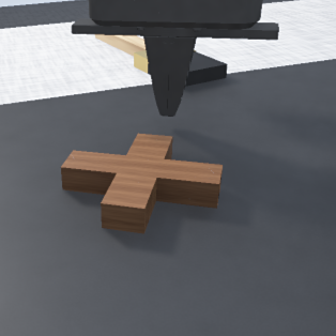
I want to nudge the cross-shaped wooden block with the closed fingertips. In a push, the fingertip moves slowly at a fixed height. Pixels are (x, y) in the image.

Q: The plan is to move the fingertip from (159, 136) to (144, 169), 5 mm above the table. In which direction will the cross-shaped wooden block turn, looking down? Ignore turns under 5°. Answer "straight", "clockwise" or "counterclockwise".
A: straight
